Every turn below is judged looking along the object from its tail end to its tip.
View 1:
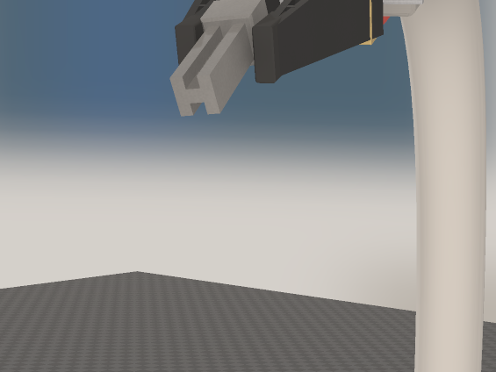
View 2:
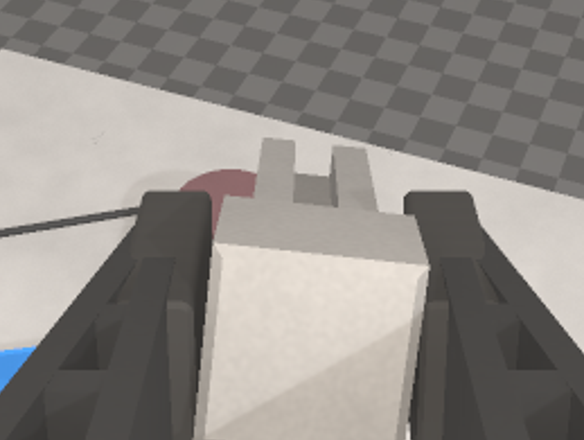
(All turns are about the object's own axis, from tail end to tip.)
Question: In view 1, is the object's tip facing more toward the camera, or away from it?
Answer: toward

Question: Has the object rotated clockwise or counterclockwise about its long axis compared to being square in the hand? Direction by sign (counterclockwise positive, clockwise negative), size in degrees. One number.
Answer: -6
